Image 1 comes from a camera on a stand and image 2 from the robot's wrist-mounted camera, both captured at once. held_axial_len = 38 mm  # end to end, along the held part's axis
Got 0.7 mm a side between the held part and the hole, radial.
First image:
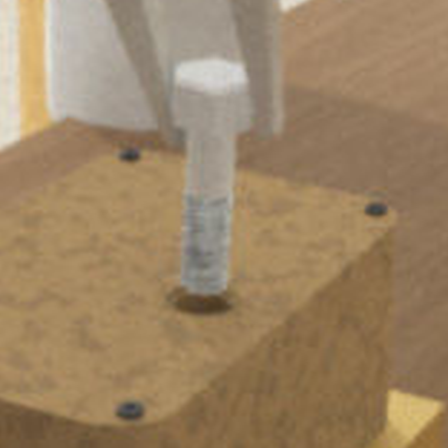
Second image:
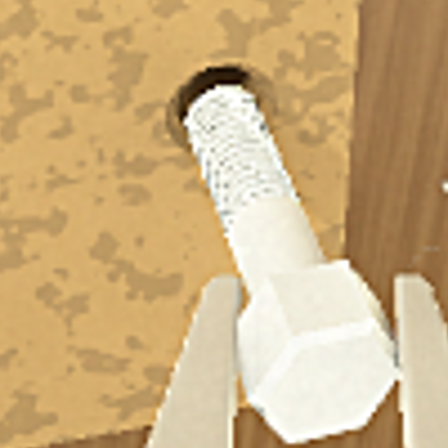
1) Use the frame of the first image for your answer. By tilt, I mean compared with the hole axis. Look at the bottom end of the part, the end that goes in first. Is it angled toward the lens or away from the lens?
away
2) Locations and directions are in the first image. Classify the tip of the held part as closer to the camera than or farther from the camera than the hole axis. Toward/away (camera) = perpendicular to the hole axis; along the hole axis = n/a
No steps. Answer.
farther
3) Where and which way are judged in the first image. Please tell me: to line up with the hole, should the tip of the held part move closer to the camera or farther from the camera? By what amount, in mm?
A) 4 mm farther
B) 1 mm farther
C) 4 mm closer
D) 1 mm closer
D
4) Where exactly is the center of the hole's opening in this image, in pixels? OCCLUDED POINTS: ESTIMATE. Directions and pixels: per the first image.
[203, 299]
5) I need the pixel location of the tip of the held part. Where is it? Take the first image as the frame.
[203, 283]
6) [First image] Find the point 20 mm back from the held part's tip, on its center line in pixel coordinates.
[209, 173]
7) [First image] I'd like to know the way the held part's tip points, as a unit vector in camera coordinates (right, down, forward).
[-0.07, 0.92, 0.39]
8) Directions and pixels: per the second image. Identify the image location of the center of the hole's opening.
[222, 110]
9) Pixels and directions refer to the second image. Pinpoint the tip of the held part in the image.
[221, 114]
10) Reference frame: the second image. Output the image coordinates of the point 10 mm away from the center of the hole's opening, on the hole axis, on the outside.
[242, 169]
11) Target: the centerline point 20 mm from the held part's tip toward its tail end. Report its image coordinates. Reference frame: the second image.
[273, 244]
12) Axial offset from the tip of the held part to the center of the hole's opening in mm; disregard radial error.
2 mm
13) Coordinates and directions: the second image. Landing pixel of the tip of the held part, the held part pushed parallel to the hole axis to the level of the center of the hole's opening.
[217, 102]
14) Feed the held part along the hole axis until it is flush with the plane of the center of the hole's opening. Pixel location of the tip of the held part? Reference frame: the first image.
[203, 295]
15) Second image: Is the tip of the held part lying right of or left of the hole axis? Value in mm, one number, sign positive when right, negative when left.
0
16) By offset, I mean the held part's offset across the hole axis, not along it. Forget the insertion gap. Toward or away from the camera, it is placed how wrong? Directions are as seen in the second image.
Too much toward the camera
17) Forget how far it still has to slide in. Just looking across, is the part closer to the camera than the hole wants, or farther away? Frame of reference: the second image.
closer
